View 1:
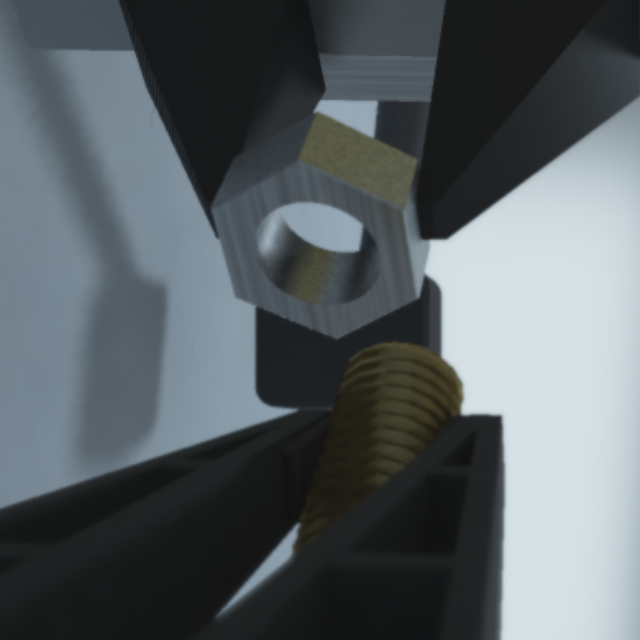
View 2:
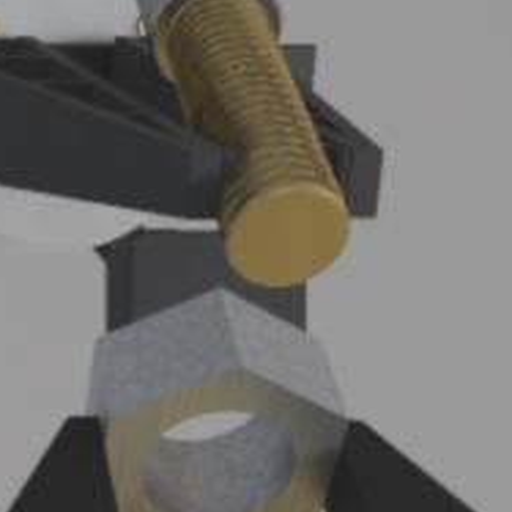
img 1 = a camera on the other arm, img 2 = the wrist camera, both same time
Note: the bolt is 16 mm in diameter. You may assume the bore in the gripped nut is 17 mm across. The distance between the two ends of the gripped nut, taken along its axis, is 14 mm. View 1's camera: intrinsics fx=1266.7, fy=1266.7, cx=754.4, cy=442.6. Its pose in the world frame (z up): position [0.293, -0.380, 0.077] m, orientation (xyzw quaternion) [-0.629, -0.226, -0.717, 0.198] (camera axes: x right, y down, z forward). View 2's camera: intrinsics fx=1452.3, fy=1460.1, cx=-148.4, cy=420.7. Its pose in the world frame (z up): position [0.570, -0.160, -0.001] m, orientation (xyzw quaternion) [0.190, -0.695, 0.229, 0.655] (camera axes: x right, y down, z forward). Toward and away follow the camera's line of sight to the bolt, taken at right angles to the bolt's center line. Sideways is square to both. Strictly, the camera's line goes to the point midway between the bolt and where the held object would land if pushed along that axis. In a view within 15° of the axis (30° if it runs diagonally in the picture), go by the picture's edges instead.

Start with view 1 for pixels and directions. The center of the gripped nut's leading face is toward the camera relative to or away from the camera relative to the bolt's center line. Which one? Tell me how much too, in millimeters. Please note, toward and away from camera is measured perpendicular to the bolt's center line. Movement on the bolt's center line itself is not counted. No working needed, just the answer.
Toward, 0.1 mm
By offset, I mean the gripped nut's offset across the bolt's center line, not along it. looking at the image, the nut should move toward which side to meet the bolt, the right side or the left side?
the right side
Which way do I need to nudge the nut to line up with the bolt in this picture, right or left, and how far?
Right, 15.1 mm
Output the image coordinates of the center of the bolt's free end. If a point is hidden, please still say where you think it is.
(403, 387)
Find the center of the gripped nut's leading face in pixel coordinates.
(317, 255)
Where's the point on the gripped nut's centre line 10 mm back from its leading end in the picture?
(331, 216)
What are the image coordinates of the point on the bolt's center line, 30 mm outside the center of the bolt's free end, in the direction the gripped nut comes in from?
(432, 257)
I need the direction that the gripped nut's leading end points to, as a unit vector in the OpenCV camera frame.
[0.06, 0.67, -0.74]
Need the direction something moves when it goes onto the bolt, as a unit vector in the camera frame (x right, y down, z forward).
[0.06, 0.67, -0.74]
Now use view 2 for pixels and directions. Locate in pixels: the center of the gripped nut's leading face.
(197, 387)
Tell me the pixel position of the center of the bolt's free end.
(288, 239)
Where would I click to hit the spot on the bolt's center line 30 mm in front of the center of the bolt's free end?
(344, 398)
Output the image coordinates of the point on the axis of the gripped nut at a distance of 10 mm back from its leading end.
(212, 446)
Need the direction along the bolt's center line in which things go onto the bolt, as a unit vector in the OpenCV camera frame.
[0.02, -0.67, 0.74]
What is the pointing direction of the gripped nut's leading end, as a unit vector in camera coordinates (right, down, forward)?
[0.02, -0.67, 0.74]
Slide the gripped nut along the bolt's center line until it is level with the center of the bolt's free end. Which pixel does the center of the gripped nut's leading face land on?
(170, 273)
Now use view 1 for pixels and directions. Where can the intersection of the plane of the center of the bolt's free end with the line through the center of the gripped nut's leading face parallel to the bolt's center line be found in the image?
(284, 354)
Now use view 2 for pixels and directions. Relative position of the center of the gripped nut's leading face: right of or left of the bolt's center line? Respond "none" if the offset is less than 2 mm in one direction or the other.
Left
